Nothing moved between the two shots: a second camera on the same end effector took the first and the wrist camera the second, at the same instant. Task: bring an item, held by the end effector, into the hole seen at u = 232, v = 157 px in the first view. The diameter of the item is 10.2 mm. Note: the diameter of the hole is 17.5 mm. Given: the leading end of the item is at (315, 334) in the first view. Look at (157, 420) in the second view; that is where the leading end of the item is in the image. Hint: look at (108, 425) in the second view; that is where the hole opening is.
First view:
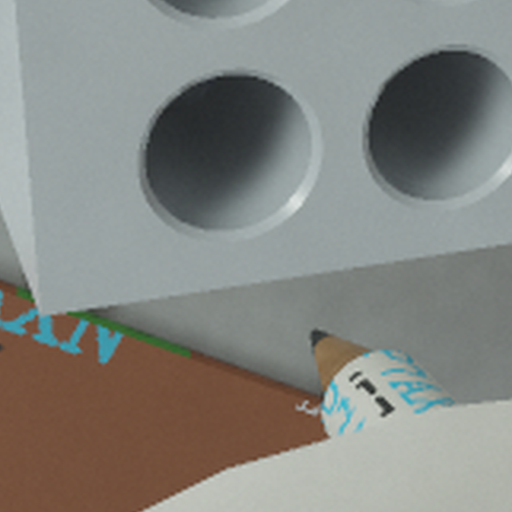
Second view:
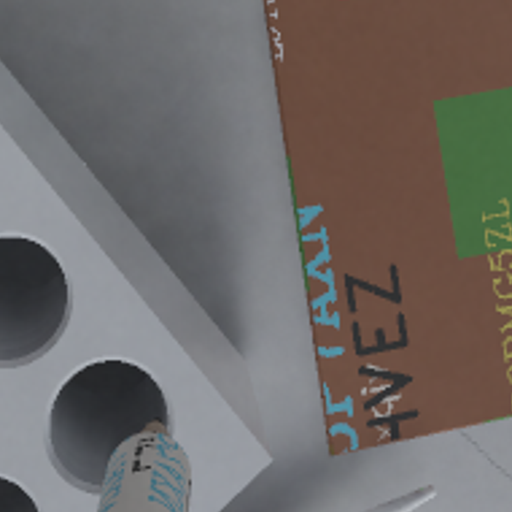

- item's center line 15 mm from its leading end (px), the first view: (369, 395)
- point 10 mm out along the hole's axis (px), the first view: (256, 193)
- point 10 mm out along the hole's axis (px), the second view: (108, 453)
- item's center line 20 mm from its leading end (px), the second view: (146, 489)
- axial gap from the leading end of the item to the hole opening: 21.9 mm
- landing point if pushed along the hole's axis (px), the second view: (153, 363)
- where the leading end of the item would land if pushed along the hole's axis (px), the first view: (257, 243)

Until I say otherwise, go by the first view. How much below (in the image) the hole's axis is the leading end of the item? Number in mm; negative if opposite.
10.4

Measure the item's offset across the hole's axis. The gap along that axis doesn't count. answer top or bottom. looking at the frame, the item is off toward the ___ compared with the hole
bottom

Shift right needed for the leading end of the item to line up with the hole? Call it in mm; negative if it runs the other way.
-1.9

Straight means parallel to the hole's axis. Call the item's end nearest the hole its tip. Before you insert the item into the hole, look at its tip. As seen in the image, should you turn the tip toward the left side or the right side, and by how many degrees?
The right side, 3 degrees

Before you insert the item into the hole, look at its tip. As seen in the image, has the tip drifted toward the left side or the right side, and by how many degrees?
The left side, 3 degrees

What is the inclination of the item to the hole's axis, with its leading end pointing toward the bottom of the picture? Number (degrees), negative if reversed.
4

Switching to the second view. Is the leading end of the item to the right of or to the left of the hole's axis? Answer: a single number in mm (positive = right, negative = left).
6.7

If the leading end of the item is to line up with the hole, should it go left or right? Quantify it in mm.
left, 6.7 mm
